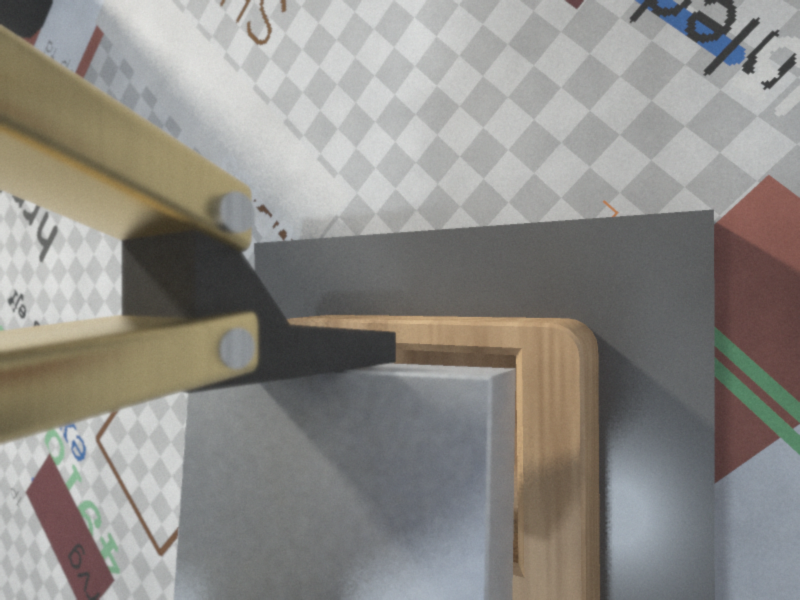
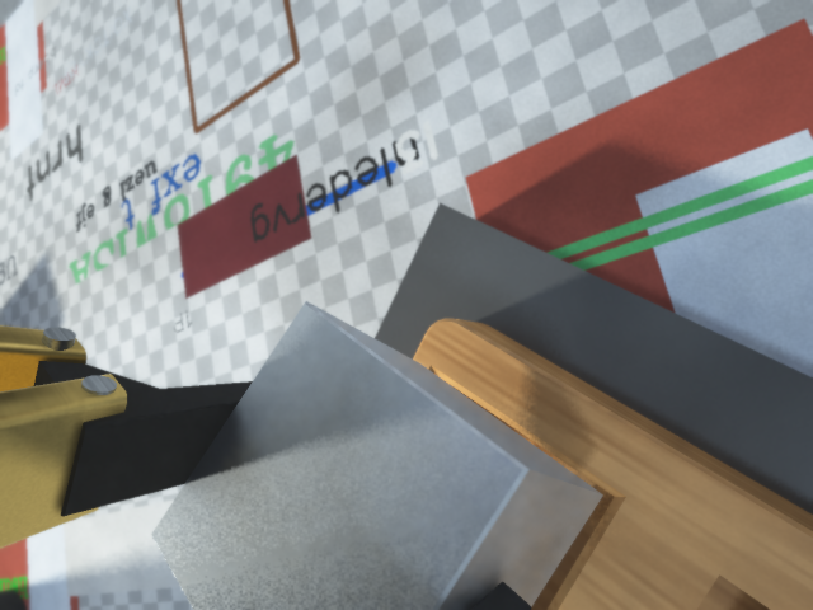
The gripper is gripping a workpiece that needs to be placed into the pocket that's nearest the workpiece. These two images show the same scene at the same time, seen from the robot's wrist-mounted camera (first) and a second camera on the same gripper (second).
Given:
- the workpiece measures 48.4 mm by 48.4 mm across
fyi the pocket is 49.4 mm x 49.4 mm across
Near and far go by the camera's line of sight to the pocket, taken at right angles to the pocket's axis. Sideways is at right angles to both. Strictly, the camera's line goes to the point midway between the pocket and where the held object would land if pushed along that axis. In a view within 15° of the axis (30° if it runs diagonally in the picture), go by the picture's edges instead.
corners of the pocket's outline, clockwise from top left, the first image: (339, 347), (513, 356), (515, 567), (342, 524)
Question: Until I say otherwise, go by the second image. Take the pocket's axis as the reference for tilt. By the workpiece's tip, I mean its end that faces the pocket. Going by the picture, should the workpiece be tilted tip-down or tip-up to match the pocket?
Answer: tip-up
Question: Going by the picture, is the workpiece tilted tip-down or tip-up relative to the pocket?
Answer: tip-down
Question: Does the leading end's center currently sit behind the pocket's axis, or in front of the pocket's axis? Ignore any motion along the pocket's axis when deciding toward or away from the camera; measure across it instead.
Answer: in front
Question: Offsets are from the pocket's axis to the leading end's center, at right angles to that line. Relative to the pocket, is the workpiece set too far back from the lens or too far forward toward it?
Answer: Too far forward toward the lens, 5 mm.
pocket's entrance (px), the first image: (420, 448)
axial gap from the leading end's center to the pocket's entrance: 20 mm
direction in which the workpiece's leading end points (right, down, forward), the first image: [0.28, 0.10, 0.95]
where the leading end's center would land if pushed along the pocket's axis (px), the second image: (476, 499)
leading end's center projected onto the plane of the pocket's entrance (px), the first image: (439, 451)
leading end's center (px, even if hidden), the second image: (437, 519)
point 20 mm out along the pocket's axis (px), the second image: (424, 541)
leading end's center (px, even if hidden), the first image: (401, 475)
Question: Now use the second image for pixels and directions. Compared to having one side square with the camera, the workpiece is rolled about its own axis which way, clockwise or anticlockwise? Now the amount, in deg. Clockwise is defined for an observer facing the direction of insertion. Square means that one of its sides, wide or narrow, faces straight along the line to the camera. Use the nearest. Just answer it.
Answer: clockwise, 34°
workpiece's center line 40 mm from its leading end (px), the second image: (315, 508)
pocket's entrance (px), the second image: (466, 518)
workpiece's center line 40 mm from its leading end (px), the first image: (325, 533)
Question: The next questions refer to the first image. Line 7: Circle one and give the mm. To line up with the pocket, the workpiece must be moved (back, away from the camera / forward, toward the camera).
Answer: Back, away from the camera, 5 mm
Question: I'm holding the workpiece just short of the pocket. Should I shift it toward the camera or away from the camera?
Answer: I should shift it away from the camera.
